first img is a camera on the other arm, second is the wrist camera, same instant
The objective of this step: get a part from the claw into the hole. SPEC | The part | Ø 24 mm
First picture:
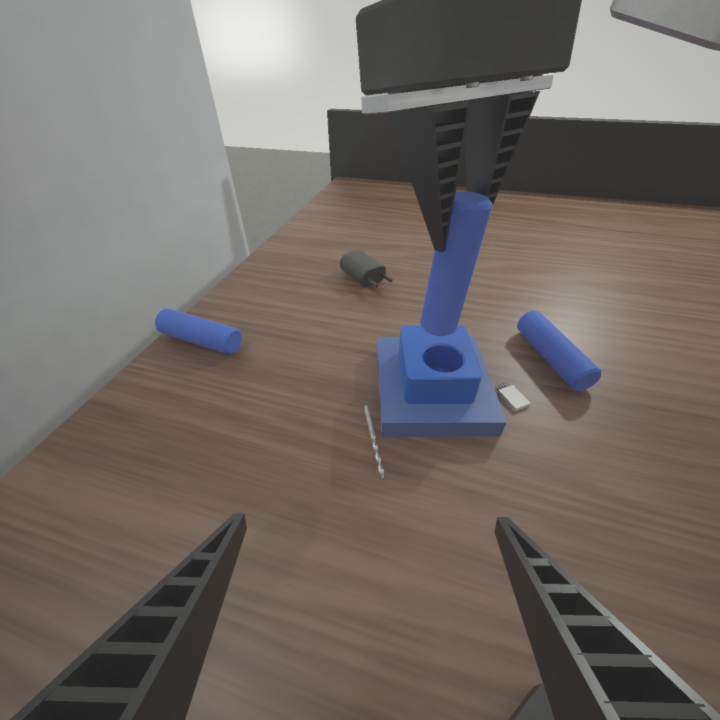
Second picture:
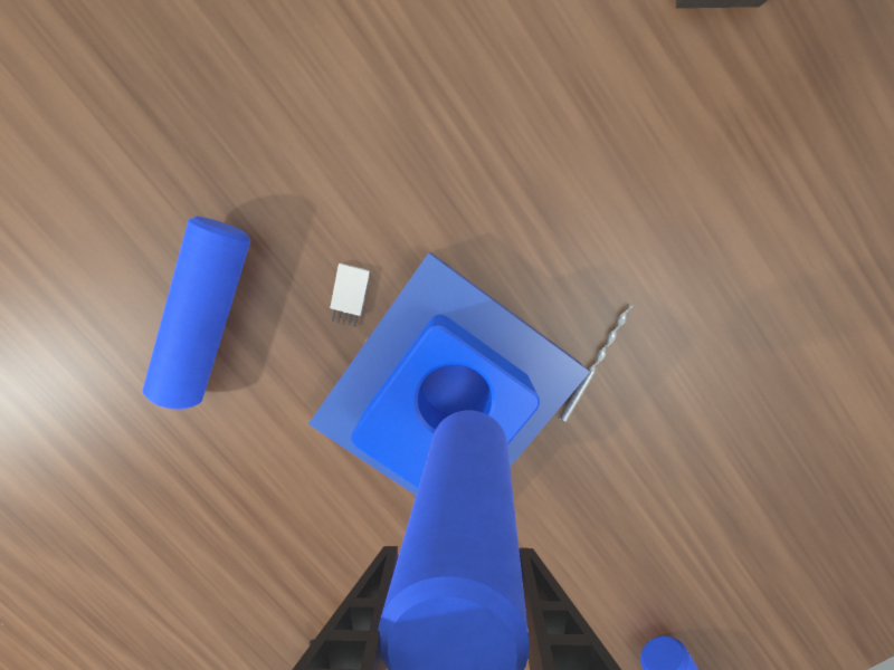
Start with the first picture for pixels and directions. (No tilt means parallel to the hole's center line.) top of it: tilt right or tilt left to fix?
left

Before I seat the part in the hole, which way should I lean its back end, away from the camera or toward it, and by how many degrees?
Toward the camera, by 2 degrees.

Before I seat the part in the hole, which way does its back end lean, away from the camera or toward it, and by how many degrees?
Away from the camera, by 2 degrees.

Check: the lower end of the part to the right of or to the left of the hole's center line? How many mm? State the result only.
left, 7.0 mm

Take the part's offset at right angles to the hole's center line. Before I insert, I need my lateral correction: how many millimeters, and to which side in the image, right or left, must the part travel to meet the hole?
7.0 mm, right
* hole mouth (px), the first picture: (443, 357)
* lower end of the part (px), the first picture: (437, 326)
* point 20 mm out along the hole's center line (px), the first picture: (447, 335)
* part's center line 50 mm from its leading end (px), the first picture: (455, 255)
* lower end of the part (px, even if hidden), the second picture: (469, 443)
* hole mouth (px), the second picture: (454, 401)
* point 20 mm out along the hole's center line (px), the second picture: (454, 421)
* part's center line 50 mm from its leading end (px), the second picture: (461, 535)
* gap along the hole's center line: 26.3 mm
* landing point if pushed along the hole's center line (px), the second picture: (468, 413)
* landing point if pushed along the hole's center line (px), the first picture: (432, 356)

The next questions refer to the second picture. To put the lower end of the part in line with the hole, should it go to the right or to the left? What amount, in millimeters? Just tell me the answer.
left, 5.0 mm

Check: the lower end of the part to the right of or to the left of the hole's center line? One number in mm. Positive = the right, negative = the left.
5.0
